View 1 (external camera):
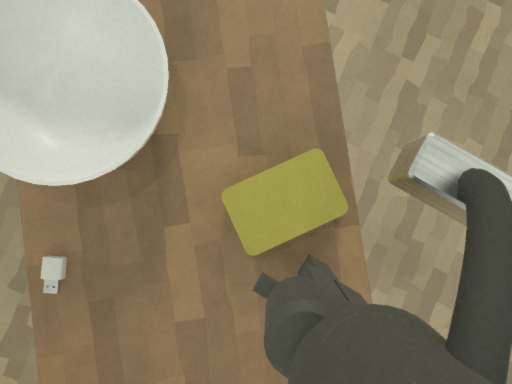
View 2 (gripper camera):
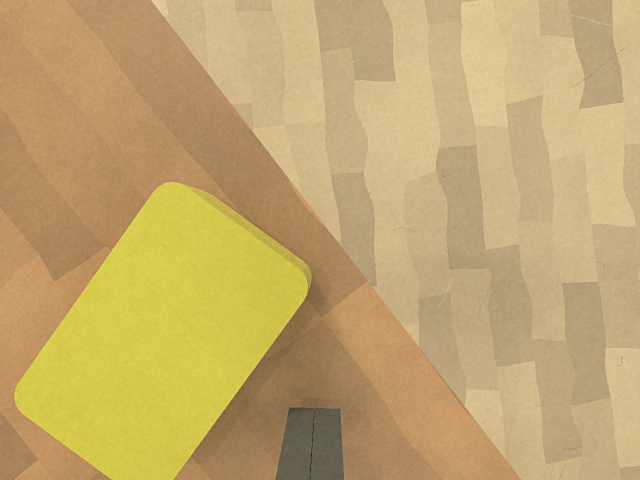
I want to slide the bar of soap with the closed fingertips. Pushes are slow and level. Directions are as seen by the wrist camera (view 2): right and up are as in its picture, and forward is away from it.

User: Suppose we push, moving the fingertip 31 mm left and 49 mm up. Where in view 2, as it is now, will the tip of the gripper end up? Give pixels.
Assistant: (227, 294)

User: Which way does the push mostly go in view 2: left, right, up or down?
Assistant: up

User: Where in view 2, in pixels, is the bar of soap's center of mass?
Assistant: (176, 331)

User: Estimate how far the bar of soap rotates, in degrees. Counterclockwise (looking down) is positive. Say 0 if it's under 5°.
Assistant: 33
